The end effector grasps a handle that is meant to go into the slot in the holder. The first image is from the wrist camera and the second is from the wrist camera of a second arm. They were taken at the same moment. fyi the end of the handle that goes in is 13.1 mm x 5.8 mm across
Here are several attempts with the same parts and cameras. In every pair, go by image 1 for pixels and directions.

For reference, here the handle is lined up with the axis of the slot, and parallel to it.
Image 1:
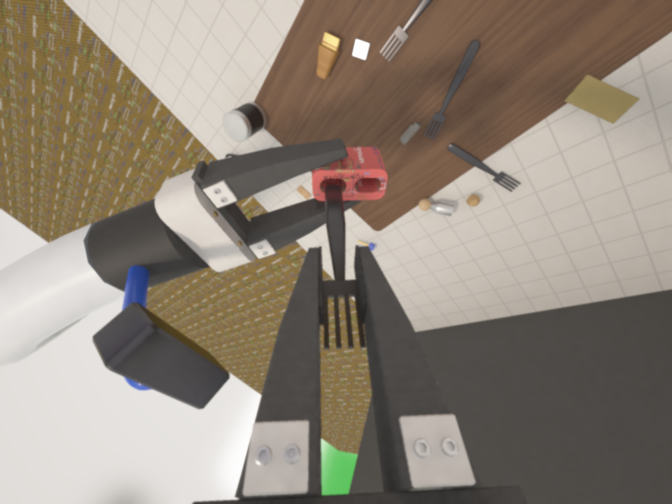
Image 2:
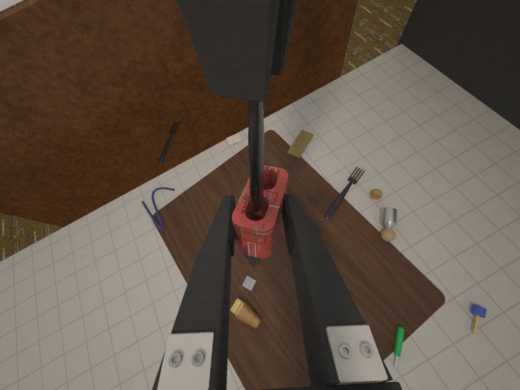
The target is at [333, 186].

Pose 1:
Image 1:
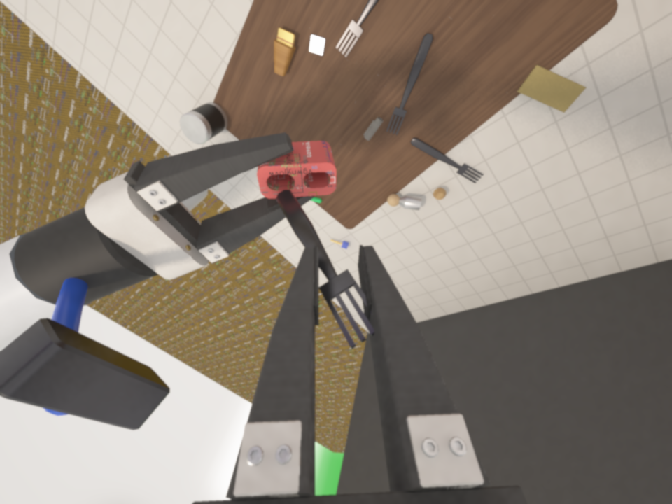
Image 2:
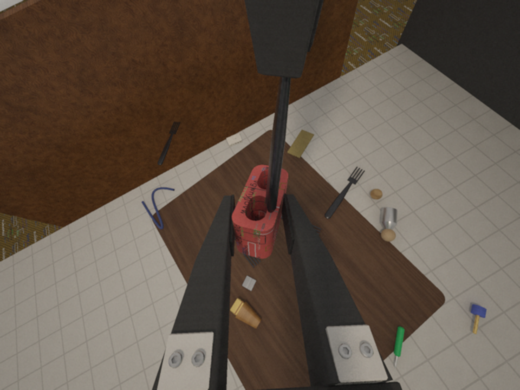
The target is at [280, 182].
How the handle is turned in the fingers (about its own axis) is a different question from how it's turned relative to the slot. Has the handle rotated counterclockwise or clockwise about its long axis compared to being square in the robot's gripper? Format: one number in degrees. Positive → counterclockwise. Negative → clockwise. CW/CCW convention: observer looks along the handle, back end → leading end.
22
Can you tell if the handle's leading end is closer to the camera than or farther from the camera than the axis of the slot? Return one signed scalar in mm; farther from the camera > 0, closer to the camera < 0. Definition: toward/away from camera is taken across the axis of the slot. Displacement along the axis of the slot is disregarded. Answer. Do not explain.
8.2
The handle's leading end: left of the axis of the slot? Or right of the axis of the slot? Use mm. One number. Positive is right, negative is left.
1.3
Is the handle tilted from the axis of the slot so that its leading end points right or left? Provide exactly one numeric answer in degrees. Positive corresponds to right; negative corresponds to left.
-17
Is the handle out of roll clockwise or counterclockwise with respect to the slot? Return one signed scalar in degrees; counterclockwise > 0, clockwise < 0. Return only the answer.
22
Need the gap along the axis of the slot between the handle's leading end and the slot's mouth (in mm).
1.3

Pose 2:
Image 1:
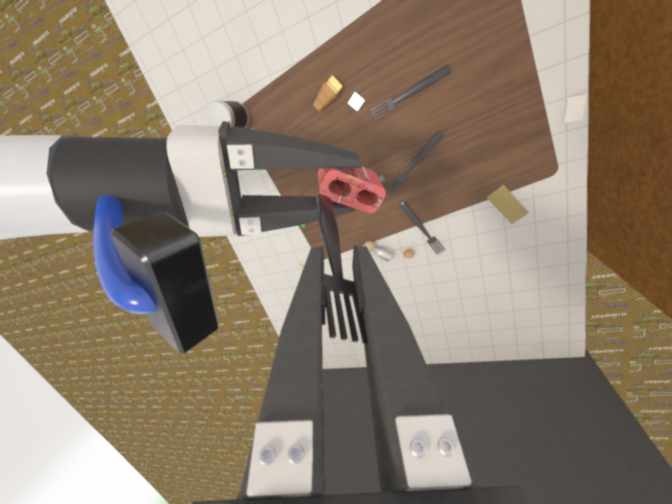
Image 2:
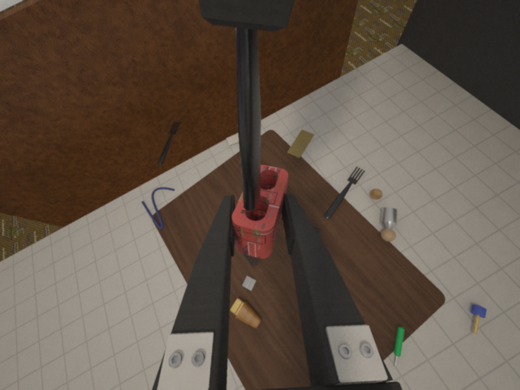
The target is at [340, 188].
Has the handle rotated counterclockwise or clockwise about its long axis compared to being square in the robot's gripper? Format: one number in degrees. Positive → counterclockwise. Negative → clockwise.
-25
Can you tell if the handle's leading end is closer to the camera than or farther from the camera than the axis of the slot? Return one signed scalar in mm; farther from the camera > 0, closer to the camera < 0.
-6.9
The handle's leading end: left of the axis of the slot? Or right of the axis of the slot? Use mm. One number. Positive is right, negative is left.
-15.0
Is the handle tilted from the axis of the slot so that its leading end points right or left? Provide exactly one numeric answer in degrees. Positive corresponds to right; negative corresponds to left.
-1
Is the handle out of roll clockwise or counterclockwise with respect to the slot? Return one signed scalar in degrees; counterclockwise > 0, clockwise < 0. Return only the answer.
-2
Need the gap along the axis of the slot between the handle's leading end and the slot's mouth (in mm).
22.4

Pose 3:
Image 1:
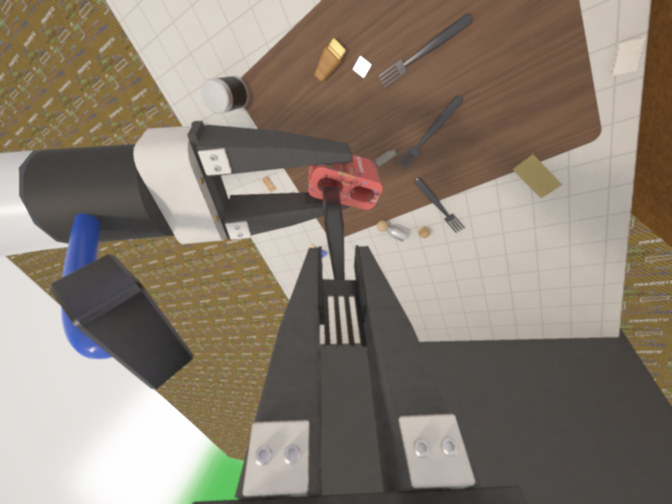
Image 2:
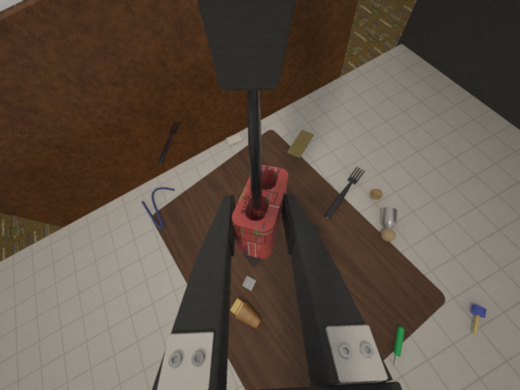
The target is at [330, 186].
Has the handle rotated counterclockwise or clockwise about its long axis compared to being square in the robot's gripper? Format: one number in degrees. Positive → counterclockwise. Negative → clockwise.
-6
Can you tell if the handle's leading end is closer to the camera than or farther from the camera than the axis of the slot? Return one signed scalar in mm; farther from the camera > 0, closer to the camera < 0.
0.0
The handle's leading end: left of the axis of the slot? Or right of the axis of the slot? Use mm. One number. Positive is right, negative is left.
0.1
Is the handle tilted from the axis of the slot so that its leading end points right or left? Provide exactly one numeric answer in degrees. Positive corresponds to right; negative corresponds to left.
-1
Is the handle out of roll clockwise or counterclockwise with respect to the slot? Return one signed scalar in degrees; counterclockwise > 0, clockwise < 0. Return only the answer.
12
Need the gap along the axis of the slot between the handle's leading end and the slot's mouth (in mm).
3.1

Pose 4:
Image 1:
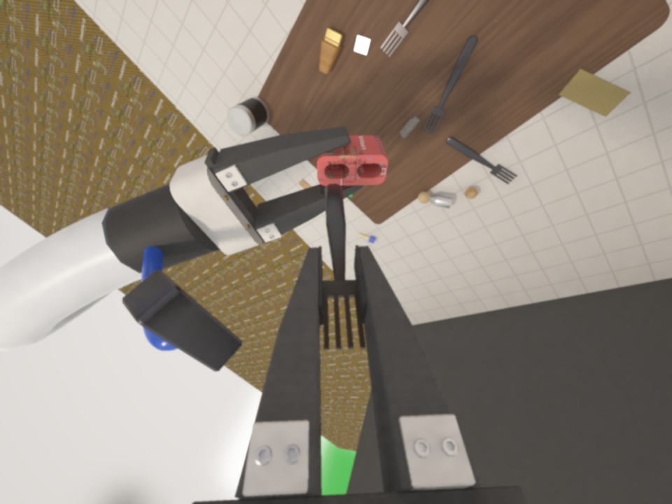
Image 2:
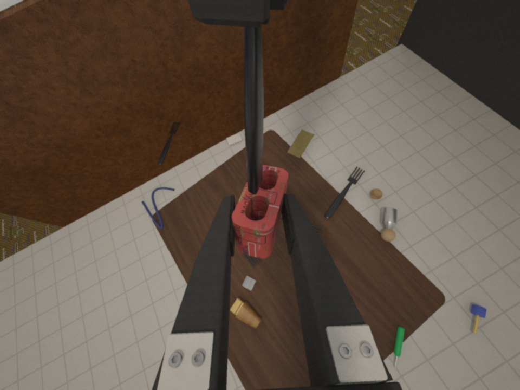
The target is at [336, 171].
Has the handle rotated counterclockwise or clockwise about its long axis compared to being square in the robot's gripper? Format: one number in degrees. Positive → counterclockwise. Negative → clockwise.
0
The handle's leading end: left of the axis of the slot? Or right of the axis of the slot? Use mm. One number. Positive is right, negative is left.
-3.6
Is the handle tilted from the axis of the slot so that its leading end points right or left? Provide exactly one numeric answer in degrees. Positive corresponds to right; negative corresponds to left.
0
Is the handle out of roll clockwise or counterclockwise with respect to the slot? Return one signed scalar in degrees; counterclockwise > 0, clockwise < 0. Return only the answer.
0
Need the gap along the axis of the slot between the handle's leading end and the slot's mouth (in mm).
20.7

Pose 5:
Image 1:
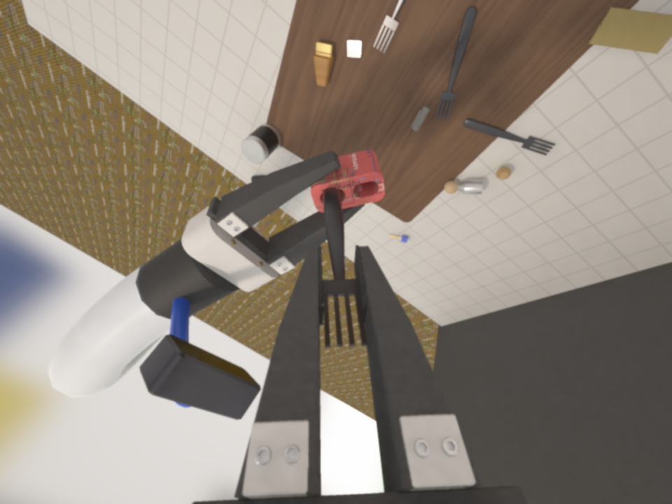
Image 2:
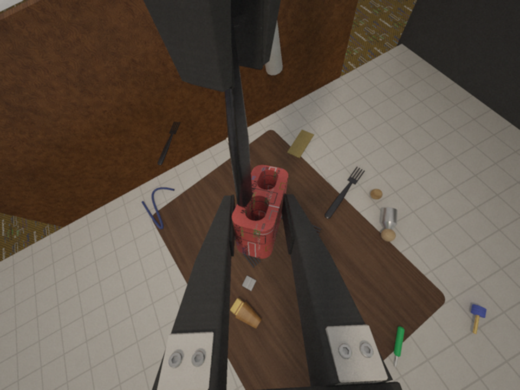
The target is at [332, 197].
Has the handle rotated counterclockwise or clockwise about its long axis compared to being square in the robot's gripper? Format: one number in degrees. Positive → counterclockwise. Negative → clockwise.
0
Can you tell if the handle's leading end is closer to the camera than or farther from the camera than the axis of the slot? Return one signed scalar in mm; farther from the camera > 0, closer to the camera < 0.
-8.0
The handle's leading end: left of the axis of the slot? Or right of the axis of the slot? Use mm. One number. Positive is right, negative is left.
-1.0
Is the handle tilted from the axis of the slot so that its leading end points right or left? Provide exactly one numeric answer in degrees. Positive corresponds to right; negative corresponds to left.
-1
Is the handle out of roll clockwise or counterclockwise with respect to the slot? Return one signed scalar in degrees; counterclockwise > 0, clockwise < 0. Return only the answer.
-13
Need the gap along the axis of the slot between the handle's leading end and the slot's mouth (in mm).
1.2
